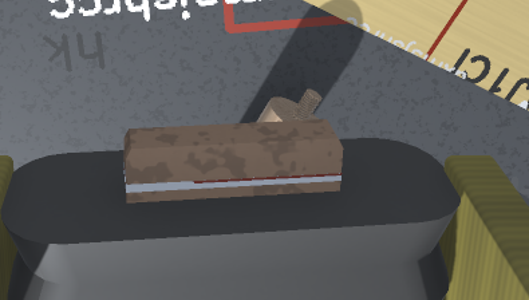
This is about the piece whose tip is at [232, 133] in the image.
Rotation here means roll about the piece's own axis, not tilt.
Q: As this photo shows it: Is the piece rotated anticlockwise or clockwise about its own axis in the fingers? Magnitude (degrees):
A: 5.7° anticlockwise

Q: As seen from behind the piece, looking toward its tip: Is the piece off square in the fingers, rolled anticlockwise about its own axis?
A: no
